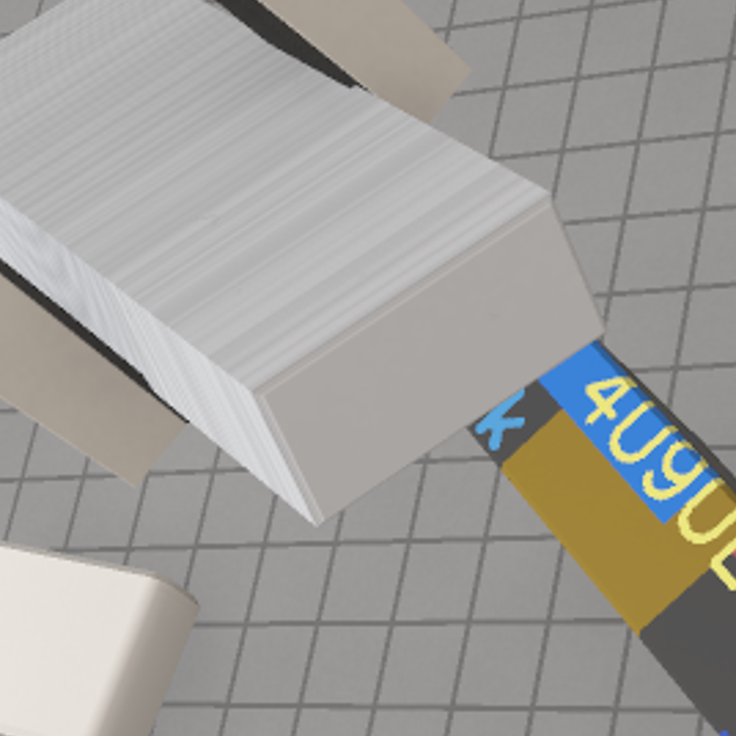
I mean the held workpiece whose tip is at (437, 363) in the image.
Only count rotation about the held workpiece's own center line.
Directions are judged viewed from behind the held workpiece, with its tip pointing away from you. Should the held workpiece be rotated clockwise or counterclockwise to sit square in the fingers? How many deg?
clockwise, 21°
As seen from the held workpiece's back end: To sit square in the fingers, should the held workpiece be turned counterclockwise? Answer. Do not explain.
no
